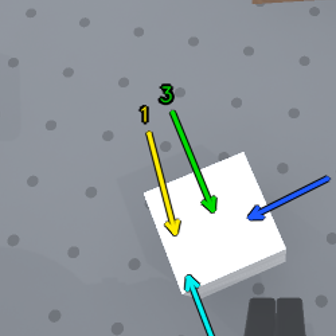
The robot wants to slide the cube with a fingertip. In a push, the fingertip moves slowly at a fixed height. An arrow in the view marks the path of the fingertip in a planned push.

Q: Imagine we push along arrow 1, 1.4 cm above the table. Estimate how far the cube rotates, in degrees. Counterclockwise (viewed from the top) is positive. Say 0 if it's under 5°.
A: 61
